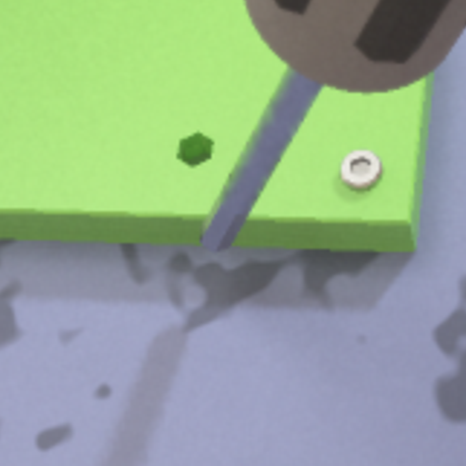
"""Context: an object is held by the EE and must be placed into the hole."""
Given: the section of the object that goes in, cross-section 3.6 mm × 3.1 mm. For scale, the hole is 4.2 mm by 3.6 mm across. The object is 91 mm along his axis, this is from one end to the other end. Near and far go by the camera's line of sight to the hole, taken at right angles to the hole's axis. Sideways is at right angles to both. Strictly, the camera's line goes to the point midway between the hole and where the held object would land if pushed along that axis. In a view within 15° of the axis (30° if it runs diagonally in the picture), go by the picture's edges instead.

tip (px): (215, 237)
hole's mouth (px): (195, 149)
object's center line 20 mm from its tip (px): (262, 152)
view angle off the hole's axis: 31.4 degrees

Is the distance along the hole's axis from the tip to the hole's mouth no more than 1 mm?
yes
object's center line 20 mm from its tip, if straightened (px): (177, 139)
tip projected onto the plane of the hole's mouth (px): (216, 240)

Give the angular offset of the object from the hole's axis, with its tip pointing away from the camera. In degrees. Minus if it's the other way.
11.8

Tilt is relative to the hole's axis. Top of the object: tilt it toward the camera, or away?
Away

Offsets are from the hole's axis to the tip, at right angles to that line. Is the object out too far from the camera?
No

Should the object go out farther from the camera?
Yes

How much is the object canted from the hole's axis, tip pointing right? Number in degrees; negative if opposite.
-19.8

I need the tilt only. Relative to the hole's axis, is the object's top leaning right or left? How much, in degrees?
19.8 degrees right
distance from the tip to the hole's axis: 10.9 mm
